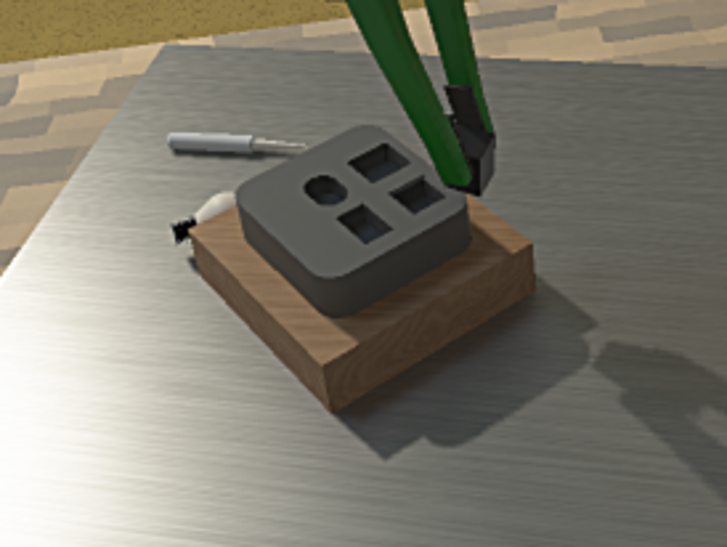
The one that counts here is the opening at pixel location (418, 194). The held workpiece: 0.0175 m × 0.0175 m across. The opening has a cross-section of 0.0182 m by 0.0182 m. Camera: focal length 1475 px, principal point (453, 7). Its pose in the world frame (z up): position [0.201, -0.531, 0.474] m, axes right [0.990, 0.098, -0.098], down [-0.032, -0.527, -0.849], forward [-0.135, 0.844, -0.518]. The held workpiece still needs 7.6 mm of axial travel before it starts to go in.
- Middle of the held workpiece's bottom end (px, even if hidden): (470, 180)
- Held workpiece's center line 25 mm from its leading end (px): (469, 140)
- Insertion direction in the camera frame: [0.10, 0.85, 0.52]
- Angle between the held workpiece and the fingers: 17°
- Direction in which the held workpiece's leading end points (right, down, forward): [0.02, 0.77, 0.64]
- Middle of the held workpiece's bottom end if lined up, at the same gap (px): (416, 181)
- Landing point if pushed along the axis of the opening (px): (471, 193)
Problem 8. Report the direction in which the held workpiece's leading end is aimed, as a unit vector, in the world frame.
[-0.09, 0.14, -0.99]
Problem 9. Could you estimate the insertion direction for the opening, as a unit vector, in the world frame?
[0.00, 0.00, -1.00]
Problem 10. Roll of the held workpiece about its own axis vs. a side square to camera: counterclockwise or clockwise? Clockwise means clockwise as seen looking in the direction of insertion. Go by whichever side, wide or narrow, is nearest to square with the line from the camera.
Clockwise
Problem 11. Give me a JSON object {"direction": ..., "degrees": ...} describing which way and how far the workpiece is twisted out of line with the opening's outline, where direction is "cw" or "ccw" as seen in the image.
{"direction": "ccw", "degrees": 30}
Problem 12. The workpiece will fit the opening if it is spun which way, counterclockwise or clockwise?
clockwise
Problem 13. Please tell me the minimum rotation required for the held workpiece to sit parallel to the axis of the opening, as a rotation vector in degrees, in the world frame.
[-8, -5, 0]
